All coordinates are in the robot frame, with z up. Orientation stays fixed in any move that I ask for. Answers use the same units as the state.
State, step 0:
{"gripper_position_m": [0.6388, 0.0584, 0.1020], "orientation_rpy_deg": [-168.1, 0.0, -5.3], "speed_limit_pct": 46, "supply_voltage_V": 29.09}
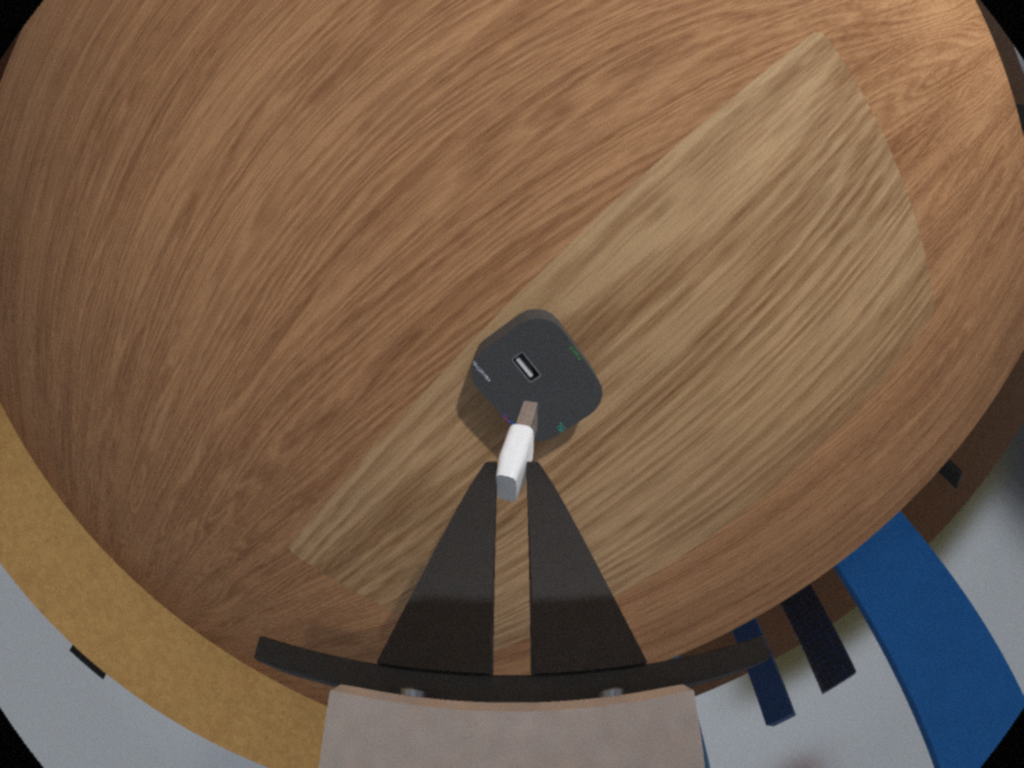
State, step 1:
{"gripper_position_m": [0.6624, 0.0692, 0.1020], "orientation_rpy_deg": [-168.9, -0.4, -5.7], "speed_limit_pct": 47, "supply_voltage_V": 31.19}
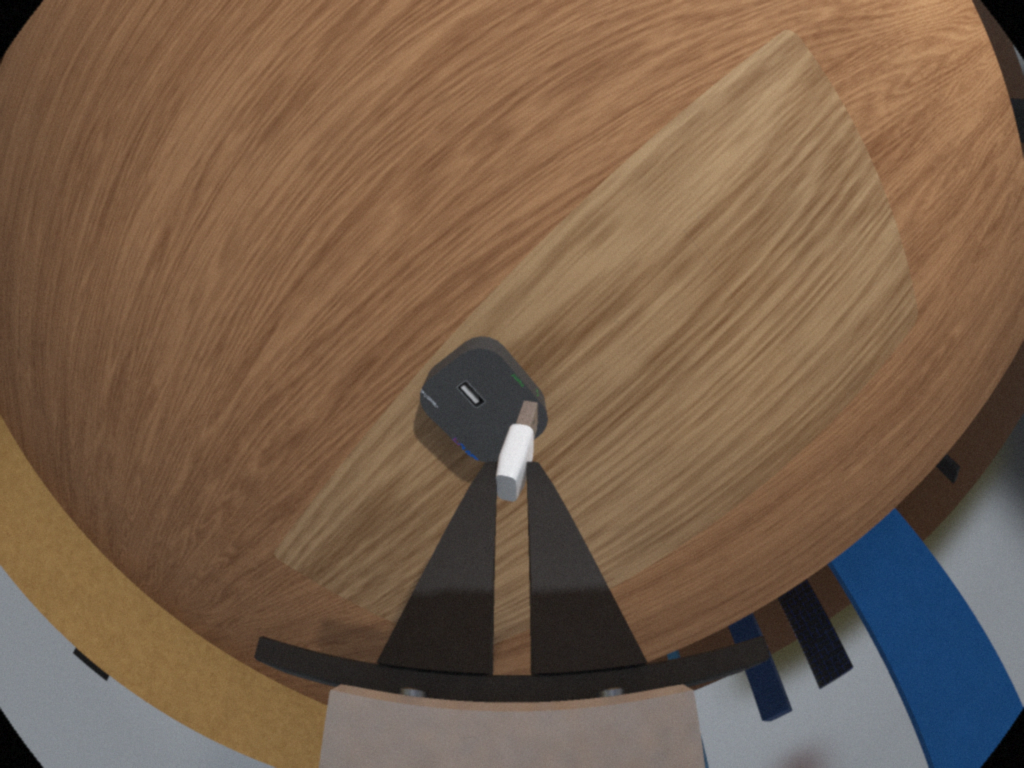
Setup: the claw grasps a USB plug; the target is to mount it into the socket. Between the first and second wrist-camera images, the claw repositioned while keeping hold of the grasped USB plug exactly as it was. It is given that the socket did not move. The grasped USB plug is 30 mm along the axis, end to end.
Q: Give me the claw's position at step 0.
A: [0.6388, 0.0584, 0.1020]
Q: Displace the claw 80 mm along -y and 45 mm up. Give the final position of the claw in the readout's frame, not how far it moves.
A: [0.6624, -0.0108, 0.1470]
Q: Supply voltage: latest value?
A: 31.19 V
